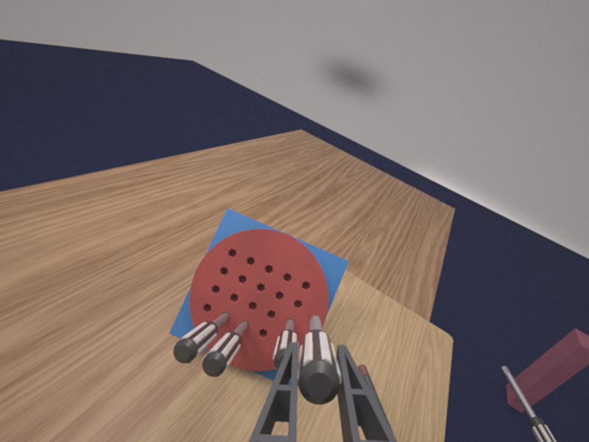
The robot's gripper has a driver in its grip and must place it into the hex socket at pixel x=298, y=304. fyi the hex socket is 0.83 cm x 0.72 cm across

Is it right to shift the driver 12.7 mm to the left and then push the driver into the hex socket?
No. Tilt the driver's rear end 2 degrees to the right, pivoting on its tip. Twist it 20 degrees clockwise, as seen from its rear end. Then make that move, and guide it straight in.
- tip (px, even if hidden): (315, 320)
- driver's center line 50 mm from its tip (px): (316, 336)
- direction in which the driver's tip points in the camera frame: [0.04, 0.13, 0.99]
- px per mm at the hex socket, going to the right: 1.0
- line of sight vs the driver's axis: 10 degrees
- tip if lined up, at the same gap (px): (298, 320)
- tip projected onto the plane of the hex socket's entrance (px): (311, 304)
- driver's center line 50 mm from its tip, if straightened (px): (320, 338)
